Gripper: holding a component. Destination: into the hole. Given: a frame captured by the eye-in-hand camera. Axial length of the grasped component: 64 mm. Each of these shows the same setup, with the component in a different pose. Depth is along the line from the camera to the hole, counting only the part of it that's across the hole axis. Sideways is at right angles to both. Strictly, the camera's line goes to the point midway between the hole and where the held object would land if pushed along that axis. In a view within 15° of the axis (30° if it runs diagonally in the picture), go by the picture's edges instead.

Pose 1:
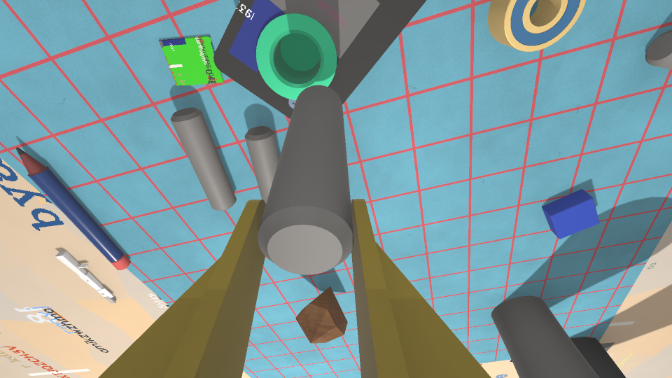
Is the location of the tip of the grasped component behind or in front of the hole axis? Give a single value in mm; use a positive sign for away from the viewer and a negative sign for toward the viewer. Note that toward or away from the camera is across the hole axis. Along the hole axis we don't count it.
10.3
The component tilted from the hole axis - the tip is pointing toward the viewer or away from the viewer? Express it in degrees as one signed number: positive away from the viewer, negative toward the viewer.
0
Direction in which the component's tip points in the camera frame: [0.00, -0.60, 0.80]

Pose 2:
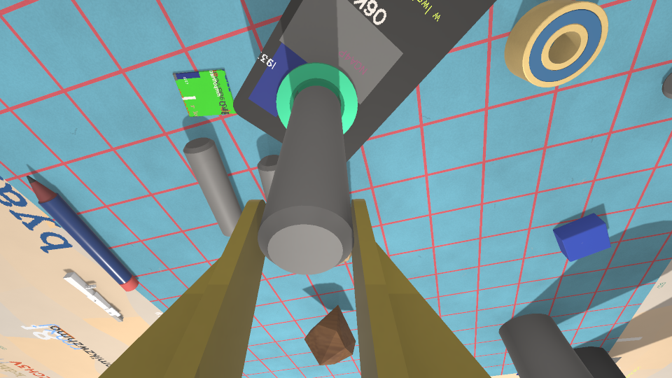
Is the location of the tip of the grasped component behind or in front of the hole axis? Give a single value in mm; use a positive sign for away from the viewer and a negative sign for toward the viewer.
0.0
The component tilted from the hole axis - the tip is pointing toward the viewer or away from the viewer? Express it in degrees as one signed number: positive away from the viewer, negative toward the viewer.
0
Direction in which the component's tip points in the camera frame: [-0.02, -0.60, 0.80]

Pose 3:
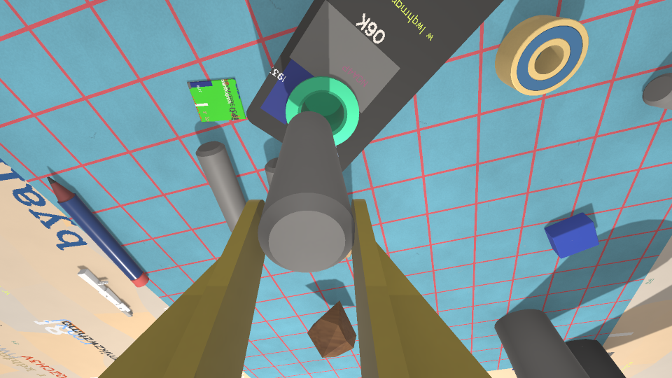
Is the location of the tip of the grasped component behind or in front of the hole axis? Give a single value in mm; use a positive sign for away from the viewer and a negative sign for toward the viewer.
3.1
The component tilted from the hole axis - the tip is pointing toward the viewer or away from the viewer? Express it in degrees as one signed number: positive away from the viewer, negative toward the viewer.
10
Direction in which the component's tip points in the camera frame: [-0.07, -0.45, 0.89]

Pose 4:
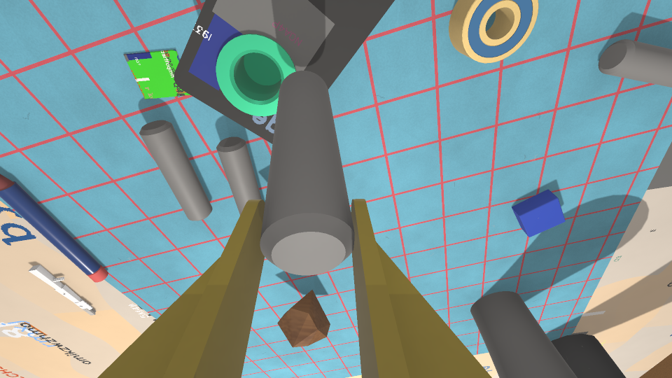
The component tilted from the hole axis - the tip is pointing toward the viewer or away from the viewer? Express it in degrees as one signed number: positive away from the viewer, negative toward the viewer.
-4
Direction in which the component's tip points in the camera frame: [-0.09, -0.67, 0.74]

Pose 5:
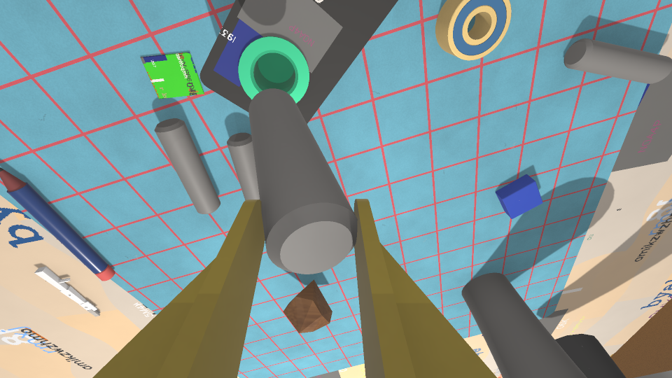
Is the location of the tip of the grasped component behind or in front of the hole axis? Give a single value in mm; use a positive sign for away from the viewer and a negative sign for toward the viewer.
4.3
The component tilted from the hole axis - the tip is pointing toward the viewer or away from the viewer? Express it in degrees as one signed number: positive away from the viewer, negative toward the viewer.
3
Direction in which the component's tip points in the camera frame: [-0.28, -0.57, 0.78]

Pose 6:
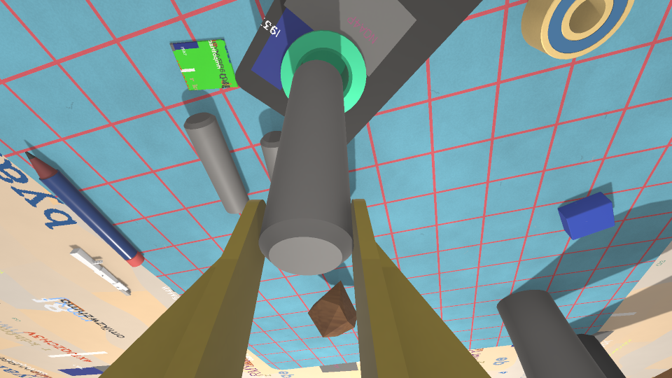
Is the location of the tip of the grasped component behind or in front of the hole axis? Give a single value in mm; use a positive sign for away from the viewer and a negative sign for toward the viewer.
0.6
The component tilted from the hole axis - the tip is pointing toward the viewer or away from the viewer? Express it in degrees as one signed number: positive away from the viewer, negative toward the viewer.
-5
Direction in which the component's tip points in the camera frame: [-0.01, -0.72, 0.70]

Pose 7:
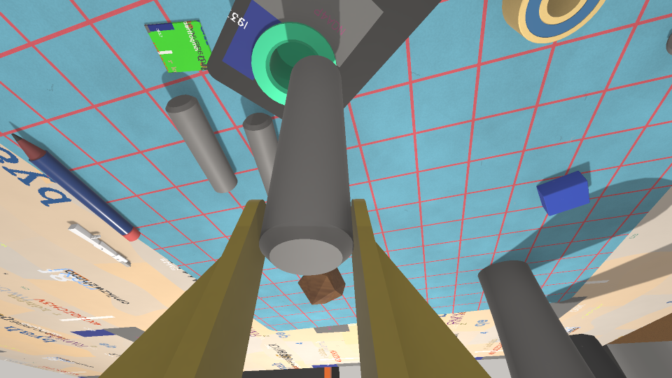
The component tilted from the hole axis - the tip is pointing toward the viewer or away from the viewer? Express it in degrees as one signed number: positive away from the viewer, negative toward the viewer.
0
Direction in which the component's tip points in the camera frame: [-0.01, -0.74, 0.68]

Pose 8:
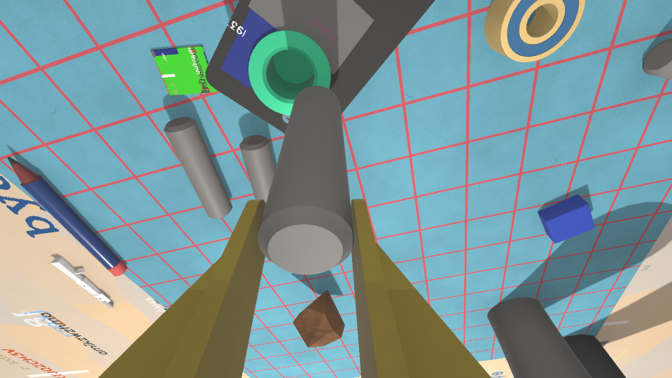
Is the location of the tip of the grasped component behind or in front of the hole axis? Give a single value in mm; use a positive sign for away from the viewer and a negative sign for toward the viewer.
6.0
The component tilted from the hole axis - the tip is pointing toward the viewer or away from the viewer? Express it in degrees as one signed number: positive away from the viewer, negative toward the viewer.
1
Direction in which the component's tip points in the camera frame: [-0.02, -0.60, 0.80]
